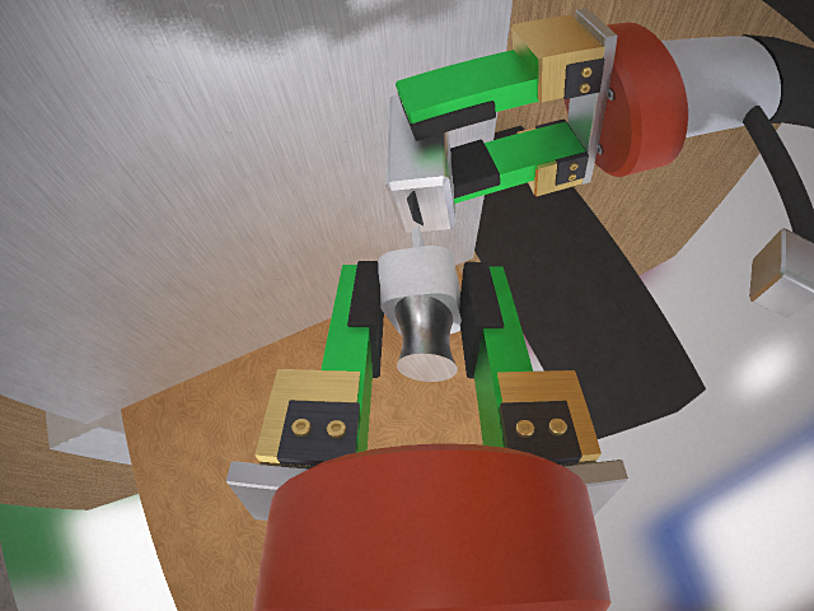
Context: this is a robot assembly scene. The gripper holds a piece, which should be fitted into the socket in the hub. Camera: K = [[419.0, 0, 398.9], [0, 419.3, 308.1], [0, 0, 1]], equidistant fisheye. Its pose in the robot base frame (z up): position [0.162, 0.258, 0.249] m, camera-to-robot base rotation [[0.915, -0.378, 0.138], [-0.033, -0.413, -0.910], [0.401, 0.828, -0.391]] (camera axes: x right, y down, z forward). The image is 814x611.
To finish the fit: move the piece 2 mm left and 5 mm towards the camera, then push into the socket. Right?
No. Swing the piece's tail end 3° left, pivoting on its tip. Then make that move, and slide it straight in.
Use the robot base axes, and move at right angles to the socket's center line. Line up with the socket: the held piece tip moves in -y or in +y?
+y
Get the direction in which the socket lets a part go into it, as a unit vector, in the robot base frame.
[0.41, 0.04, -0.91]
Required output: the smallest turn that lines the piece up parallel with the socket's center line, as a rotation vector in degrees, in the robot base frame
[-1, -3, 0]
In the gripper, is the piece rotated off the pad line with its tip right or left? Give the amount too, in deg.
3° left
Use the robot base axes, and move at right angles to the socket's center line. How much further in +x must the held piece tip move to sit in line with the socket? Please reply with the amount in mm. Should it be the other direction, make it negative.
-2
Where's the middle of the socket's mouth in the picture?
(414, 209)
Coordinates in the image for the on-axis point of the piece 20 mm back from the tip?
(423, 288)
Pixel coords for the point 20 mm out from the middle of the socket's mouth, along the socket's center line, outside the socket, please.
(415, 255)
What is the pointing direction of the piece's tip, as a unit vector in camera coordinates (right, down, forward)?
[-0.04, -0.93, 0.36]
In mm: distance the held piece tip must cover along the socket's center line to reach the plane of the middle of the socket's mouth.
11 mm
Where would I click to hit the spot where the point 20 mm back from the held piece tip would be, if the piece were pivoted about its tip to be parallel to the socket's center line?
(420, 288)
